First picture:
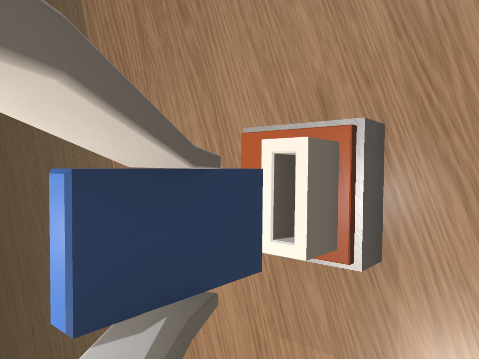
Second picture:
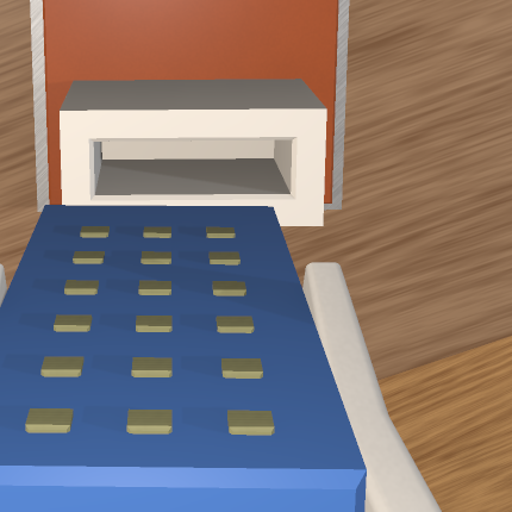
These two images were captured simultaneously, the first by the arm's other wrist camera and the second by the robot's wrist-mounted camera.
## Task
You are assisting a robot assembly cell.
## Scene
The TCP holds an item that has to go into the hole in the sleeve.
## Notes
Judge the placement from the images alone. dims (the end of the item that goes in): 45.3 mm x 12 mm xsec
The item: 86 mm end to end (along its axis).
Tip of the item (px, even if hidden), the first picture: [253, 218]
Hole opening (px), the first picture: [283, 197]
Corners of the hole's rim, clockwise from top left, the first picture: [273, 153], [294, 152], [293, 243], [271, 239]
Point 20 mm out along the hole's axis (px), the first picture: [260, 199]
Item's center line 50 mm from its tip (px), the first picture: [164, 233]
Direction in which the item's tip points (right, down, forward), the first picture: [0.65, -0.02, 0.76]
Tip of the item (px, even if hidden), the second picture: [158, 232]
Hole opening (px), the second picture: [193, 169]
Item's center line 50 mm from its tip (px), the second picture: [154, 354]
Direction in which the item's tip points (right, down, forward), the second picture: [0.02, -0.19, 0.98]
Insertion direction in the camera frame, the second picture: [0.00, -0.20, 0.98]
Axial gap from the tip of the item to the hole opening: 30.1 mm
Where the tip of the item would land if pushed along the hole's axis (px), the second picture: [158, 185]
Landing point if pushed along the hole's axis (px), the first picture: [289, 213]

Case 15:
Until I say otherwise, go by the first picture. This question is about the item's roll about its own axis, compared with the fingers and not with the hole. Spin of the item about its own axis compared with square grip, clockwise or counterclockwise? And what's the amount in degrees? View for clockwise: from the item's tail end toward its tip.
0 degrees

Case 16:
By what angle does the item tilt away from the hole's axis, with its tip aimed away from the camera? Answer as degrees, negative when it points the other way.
-1

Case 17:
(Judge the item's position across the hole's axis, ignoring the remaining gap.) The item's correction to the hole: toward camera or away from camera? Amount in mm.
Away from camera, 2.5 mm.

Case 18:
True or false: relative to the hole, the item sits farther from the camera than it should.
False

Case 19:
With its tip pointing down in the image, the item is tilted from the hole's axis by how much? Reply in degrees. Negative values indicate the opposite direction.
-1
